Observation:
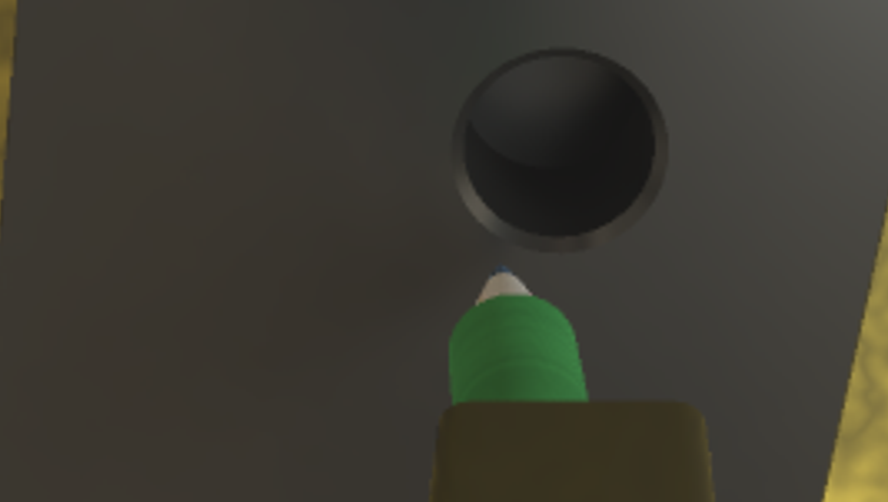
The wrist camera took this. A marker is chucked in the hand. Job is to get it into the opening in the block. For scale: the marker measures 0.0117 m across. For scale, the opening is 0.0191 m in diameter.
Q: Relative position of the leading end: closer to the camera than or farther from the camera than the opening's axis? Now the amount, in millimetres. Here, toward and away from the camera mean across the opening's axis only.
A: Farther, 11 mm

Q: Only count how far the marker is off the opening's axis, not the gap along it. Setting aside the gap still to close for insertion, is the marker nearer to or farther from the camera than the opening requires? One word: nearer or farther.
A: farther

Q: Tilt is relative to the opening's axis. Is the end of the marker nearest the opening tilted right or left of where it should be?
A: left

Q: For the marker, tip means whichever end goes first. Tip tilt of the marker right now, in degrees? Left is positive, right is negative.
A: +2°
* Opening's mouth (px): (560, 152)
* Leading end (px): (500, 270)
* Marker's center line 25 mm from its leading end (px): (516, 379)
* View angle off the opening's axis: 20 degrees
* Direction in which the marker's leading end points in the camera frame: [-0.09, -0.35, 0.93]
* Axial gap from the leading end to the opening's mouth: 3 mm
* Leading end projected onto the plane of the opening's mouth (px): (499, 259)
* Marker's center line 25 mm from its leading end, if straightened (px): (507, 379)
